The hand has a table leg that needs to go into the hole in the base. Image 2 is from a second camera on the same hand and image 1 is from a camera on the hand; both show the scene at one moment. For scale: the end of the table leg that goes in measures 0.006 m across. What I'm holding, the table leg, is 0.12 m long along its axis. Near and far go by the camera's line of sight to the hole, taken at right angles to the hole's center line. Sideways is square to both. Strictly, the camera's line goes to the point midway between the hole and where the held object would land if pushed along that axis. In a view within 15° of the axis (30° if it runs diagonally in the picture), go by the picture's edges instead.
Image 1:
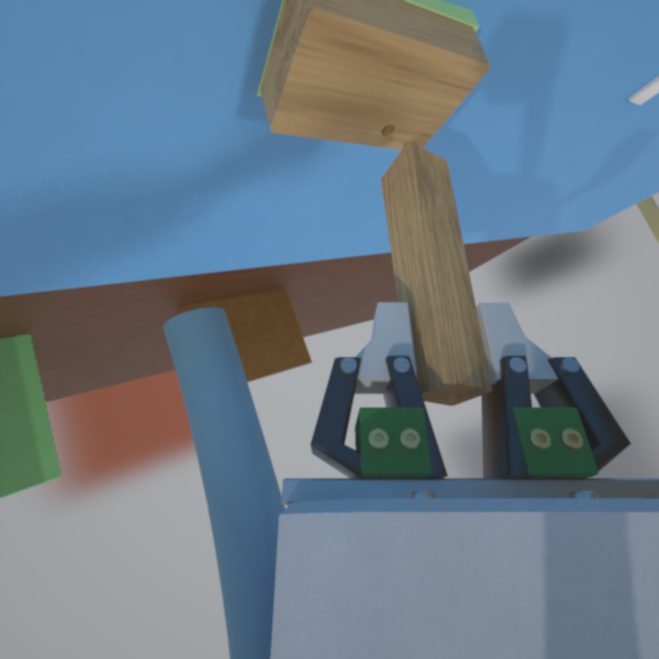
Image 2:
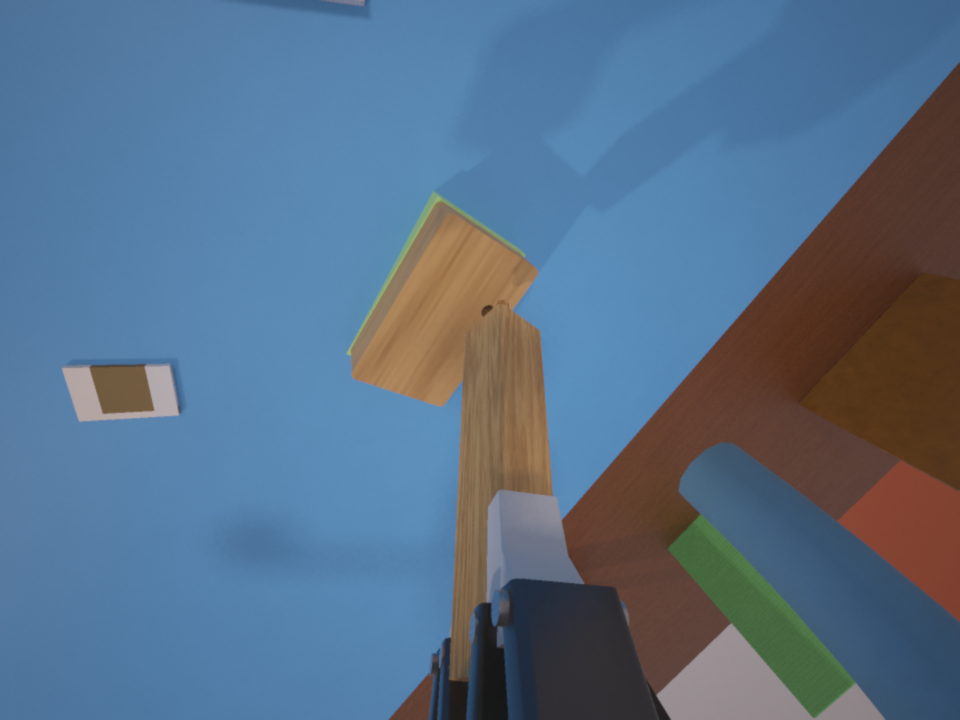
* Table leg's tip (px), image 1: (408, 145)
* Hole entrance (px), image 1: (387, 130)
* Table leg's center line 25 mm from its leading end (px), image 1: (415, 182)
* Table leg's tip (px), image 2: (501, 304)
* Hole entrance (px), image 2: (488, 311)
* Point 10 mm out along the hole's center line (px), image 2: (495, 322)
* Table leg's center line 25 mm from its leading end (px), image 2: (502, 346)
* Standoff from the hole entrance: 9 mm
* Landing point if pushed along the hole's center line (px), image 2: (495, 295)
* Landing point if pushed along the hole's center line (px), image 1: (403, 129)

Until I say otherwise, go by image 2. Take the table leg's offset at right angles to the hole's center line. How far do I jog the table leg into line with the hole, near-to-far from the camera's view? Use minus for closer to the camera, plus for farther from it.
+5 mm

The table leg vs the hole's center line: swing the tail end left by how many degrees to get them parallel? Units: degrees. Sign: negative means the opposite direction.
-21.2

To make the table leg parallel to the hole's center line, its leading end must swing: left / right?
Left

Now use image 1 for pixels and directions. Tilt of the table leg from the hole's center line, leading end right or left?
Right

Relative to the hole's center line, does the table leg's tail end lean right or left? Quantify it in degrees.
6.4 degrees left

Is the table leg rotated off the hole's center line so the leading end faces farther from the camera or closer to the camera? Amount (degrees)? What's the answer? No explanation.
20.3 degrees farther

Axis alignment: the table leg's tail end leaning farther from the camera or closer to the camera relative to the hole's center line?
Closer
